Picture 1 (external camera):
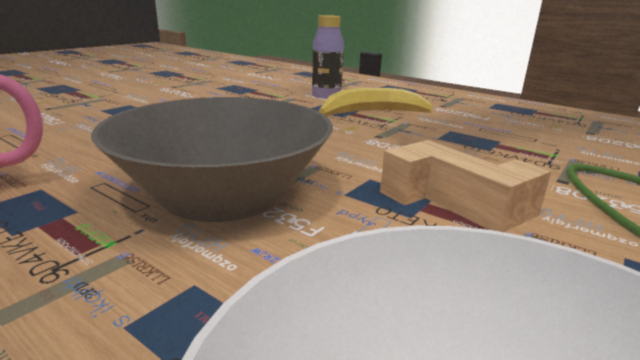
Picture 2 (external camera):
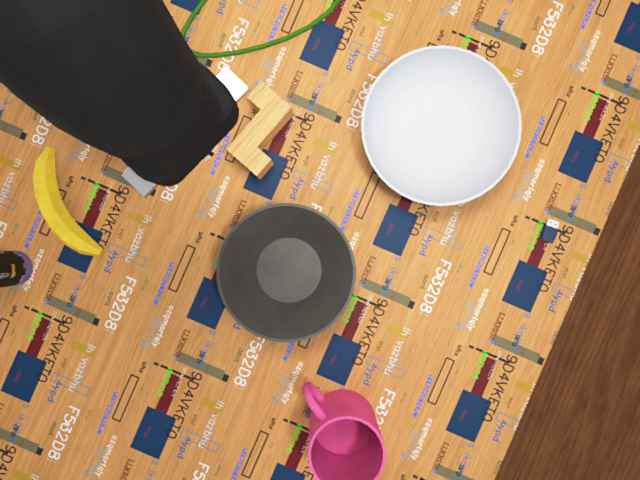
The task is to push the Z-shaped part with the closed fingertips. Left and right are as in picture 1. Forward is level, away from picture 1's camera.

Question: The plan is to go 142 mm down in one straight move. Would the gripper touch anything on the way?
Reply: No.
